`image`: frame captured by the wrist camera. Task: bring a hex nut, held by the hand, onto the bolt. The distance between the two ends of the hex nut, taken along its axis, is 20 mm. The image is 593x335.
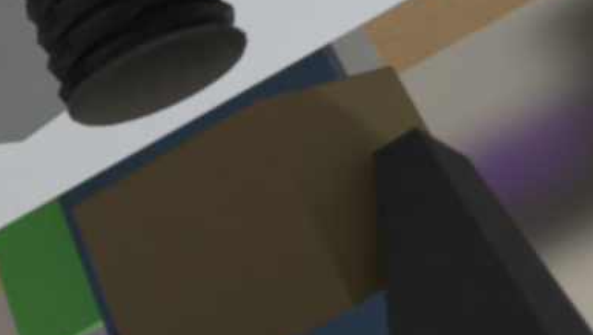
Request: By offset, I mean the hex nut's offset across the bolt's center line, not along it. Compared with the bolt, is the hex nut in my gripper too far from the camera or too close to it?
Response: It's too far from the camera.

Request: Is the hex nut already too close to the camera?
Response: No

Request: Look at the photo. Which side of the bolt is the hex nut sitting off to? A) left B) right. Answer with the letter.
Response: B

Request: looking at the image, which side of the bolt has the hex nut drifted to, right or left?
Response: right
